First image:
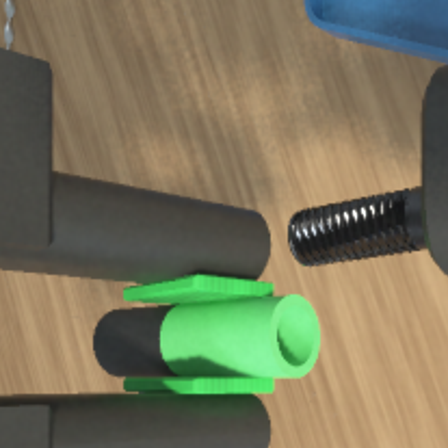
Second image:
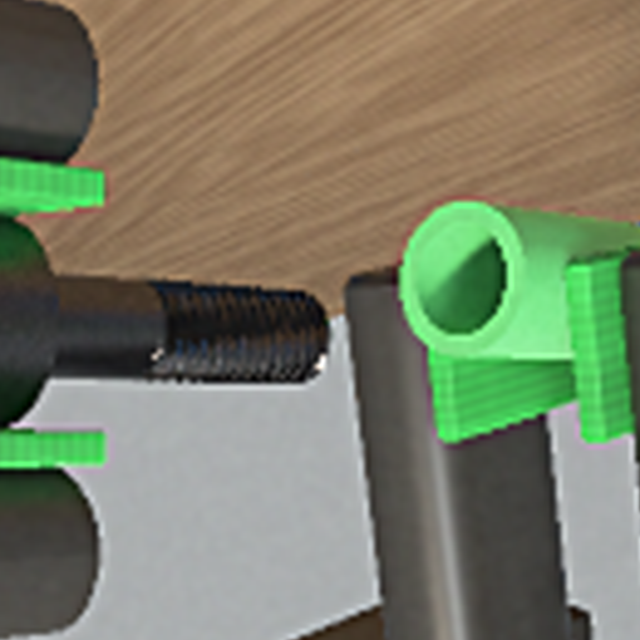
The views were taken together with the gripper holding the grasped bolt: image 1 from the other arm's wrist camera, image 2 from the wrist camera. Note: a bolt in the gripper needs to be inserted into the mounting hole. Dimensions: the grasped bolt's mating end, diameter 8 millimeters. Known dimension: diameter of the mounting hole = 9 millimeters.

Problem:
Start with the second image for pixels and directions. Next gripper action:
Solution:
Move the bolt 5.5 mm toward the top of the picture and 12.7 mm nearer to the camera. Then slide it straight in.
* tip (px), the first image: (303, 238)
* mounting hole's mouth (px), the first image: (296, 336)
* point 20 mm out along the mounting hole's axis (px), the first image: (418, 331)
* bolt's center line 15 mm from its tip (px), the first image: (399, 222)
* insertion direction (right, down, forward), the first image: [-0.80, 0.00, 0.60]
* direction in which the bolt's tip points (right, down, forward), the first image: [-0.81, 0.03, 0.59]
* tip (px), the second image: (299, 337)
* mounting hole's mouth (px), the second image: (460, 278)
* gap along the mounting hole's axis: 4.5 mm
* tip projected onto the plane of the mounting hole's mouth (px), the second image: (336, 338)
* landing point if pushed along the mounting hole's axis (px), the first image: (277, 242)
